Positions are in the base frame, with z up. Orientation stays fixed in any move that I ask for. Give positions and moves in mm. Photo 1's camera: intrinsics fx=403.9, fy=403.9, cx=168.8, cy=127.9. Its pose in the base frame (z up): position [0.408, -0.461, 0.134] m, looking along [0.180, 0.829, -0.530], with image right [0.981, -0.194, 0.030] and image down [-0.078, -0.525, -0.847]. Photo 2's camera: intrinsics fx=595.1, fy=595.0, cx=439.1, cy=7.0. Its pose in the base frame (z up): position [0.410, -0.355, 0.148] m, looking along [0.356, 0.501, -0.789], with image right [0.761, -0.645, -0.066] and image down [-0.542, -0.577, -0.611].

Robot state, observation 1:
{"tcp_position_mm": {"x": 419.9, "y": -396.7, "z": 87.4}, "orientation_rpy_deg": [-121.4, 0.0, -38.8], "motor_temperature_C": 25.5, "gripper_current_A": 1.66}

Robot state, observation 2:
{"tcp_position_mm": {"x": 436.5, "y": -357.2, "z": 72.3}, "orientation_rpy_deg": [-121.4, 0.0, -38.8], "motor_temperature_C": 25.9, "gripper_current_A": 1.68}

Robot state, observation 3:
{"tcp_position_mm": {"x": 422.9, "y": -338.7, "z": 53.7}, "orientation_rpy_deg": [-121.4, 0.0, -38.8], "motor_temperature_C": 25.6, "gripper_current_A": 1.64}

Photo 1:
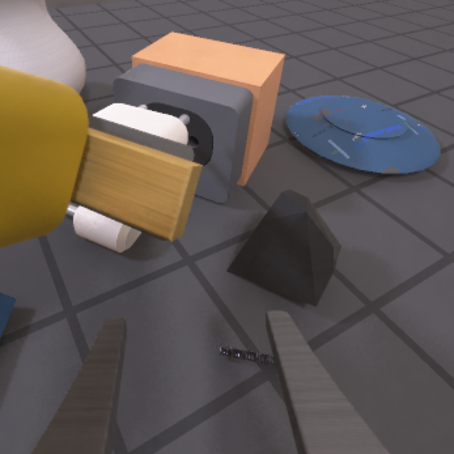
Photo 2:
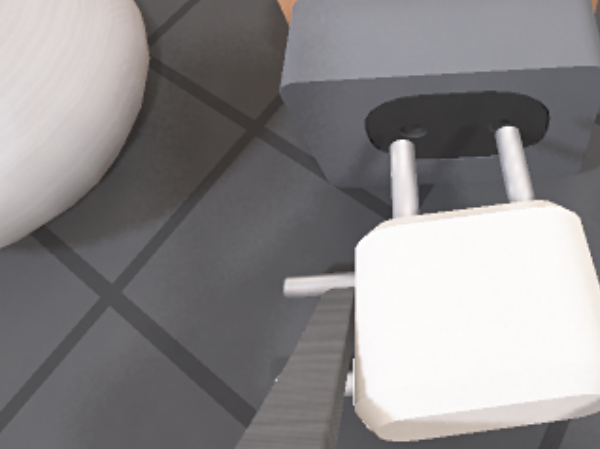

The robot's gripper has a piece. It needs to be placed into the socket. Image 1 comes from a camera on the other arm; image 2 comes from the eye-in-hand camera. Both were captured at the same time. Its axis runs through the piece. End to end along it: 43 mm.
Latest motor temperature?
25.6 C
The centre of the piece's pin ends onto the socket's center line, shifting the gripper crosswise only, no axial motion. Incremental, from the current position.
{"x": 0.2, "y": -0.2, "z": -16.9}
